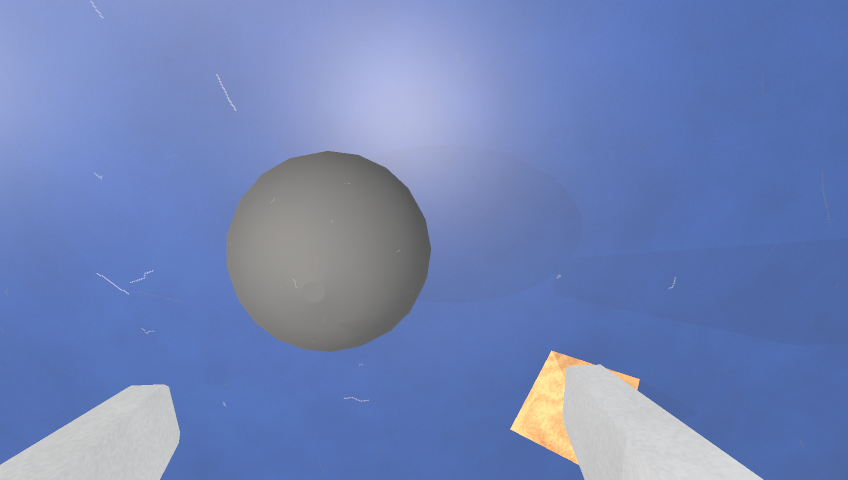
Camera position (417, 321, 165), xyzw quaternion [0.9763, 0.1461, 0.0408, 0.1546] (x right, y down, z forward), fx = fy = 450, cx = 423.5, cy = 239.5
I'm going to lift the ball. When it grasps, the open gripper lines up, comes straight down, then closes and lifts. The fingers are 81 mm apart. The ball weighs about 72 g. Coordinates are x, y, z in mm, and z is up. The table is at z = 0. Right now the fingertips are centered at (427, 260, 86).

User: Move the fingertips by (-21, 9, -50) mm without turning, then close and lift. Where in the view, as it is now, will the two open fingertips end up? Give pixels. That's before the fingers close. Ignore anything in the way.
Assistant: (189, 260) and (458, 249)

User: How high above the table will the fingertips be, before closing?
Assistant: 36 mm

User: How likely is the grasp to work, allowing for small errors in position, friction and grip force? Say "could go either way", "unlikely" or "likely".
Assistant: likely
